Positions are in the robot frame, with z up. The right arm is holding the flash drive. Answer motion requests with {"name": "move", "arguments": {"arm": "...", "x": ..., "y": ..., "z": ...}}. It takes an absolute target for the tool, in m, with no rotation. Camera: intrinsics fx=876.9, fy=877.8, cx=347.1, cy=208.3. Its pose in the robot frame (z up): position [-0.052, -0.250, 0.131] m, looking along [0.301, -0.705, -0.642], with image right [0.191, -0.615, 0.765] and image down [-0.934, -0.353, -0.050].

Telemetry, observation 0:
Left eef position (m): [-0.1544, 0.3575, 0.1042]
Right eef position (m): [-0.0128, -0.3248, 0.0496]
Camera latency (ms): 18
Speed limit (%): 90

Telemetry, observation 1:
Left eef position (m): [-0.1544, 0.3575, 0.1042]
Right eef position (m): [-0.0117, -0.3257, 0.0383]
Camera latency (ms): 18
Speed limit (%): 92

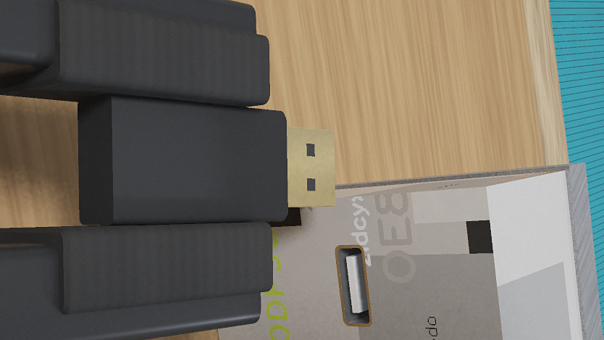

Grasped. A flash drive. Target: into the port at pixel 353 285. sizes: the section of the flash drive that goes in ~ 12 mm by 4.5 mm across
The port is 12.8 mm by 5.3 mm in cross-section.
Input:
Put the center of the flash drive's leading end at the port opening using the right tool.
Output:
{"name": "move", "arguments": {"arm": "right", "x": -0.0263, "y": -0.3411, "z": 0.0355}}
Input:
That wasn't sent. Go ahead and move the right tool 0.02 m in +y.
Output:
{"name": "move", "arguments": {"arm": "right", "x": -0.0117, "y": -0.3057, "z": 0.0383}}
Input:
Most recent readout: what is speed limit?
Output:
92%
